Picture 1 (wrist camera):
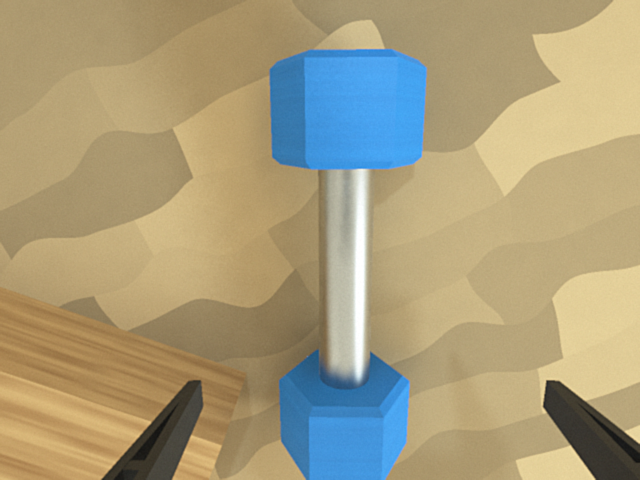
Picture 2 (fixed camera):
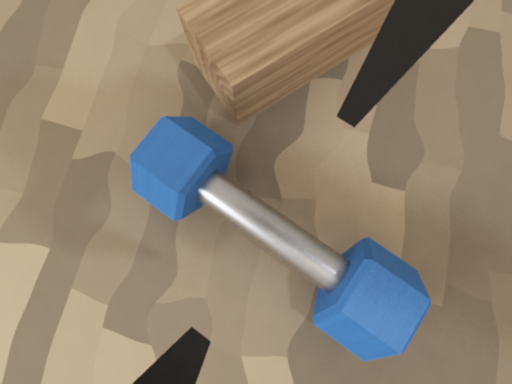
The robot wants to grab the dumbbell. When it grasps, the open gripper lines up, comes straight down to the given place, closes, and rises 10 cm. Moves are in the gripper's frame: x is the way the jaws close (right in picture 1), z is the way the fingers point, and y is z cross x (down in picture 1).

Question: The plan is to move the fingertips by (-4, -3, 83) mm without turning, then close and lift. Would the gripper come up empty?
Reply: Yes

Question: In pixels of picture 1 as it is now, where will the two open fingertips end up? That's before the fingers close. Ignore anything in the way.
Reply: (247, 274) and (442, 273)

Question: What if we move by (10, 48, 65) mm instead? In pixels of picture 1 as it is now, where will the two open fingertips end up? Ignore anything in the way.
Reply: (278, 400) and (478, 400)

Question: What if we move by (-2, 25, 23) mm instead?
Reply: (225, 418) and (493, 419)
